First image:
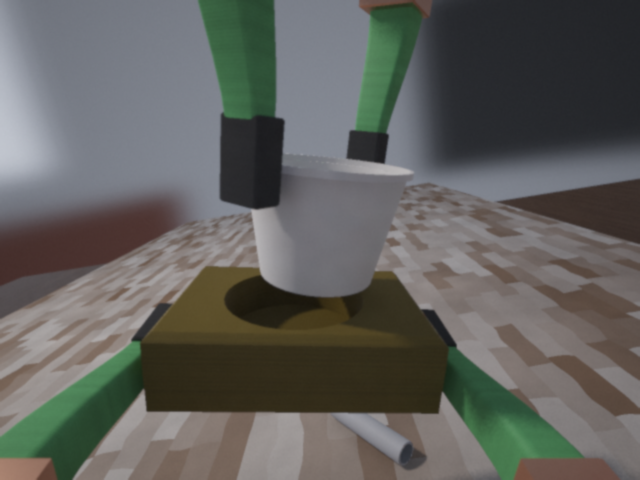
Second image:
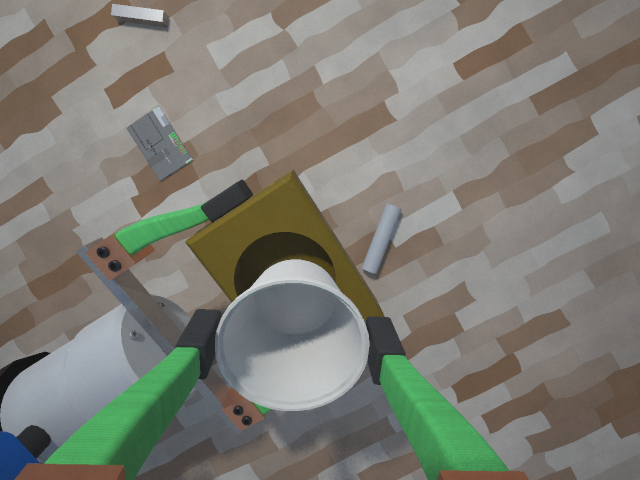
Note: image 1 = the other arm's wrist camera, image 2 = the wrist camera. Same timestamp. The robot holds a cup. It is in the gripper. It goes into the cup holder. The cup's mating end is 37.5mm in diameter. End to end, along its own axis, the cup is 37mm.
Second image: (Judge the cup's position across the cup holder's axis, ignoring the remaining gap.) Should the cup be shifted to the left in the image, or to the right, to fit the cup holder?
It should be shifted to the left.
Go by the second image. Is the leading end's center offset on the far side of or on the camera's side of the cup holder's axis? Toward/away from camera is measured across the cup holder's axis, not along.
far side
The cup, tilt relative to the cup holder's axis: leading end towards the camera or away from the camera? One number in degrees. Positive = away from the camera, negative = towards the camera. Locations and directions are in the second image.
-4
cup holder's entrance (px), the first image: (294, 295)
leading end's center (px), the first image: (316, 271)
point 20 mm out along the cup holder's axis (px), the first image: (296, 239)
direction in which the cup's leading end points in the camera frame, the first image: [-0.10, 0.95, 0.29]
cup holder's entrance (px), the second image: (285, 281)
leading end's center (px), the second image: (295, 298)
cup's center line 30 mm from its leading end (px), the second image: (293, 338)
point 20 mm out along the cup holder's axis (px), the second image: (282, 299)
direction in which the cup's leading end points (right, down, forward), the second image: [-0.04, -0.32, 0.95]
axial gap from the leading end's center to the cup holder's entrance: 8.3 mm
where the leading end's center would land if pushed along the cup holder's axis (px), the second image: (296, 291)
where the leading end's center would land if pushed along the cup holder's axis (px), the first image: (315, 294)
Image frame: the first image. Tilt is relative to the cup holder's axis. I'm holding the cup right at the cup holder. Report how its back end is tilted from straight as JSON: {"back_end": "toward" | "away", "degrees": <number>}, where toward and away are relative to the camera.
{"back_end": "toward", "degrees": 2}
